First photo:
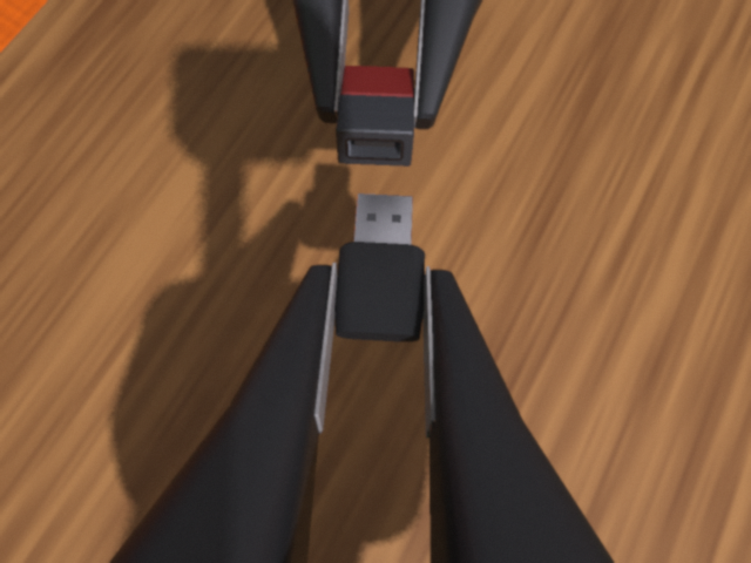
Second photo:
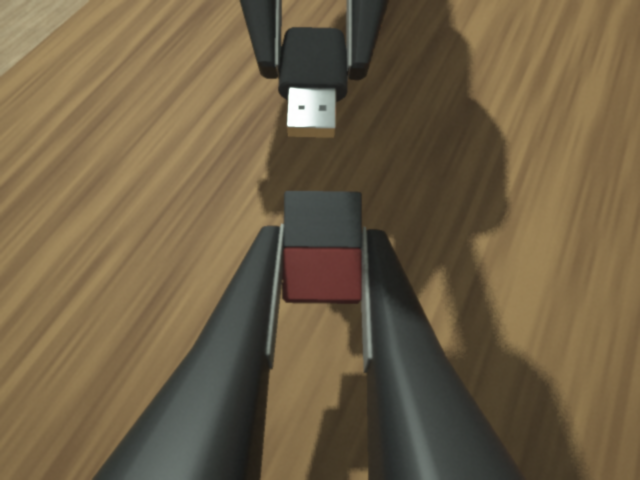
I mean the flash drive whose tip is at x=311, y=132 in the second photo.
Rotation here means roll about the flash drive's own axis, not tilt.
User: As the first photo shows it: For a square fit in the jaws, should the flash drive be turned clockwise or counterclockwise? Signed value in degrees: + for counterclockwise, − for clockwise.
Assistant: 0
